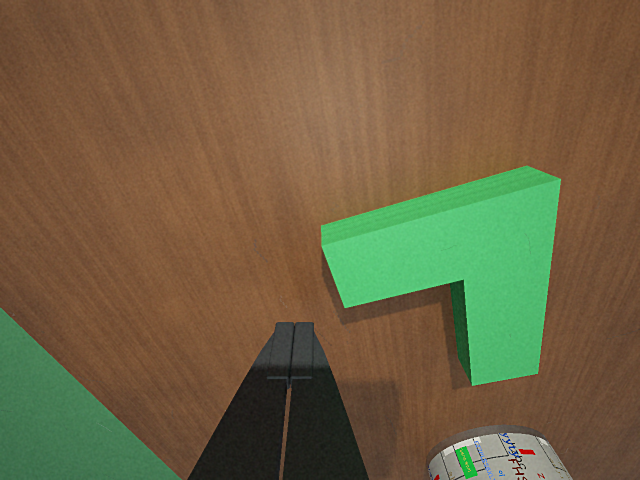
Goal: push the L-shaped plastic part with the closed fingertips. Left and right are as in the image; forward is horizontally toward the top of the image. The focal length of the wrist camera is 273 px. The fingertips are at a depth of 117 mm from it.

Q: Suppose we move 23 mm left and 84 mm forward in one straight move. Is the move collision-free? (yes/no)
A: yes

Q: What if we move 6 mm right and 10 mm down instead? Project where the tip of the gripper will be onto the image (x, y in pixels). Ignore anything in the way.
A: (309, 311)

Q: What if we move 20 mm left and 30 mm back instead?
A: (255, 371)
